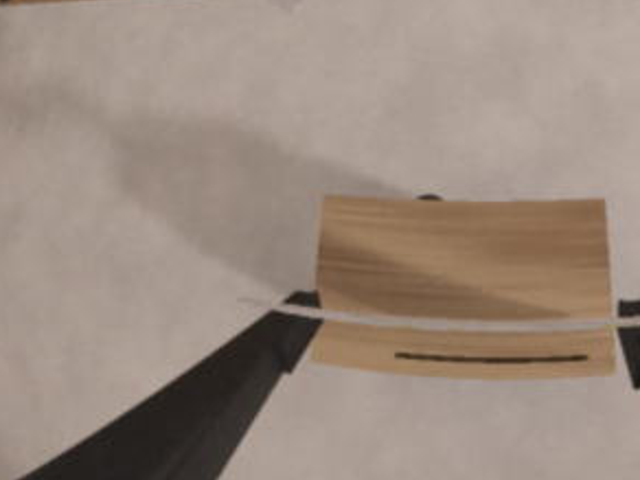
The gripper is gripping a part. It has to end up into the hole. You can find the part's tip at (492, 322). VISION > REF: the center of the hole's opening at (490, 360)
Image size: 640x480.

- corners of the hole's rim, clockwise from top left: (395, 352), (586, 354), (586, 360), (395, 358)
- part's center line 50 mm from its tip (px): (468, 324)
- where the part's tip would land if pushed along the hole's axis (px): (492, 322)
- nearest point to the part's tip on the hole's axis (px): (489, 361)
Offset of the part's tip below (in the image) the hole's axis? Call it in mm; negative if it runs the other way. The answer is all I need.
-11.7
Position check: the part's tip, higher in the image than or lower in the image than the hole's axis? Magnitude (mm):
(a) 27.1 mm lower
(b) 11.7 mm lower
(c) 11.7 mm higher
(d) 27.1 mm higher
c
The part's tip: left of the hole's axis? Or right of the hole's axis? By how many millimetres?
right, 0.7 mm
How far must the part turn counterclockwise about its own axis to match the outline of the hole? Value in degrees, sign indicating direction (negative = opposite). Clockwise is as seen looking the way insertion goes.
0
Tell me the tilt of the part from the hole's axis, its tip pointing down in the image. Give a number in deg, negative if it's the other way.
1
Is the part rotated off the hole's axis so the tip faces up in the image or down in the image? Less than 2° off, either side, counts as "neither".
neither
